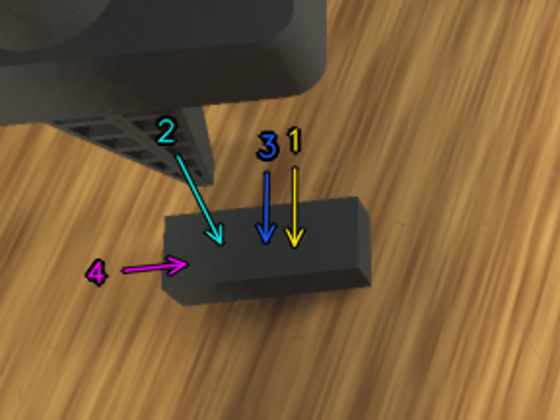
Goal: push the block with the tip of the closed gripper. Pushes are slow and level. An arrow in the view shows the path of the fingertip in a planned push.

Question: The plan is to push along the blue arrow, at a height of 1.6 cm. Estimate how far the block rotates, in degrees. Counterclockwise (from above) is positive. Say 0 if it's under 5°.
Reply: 0
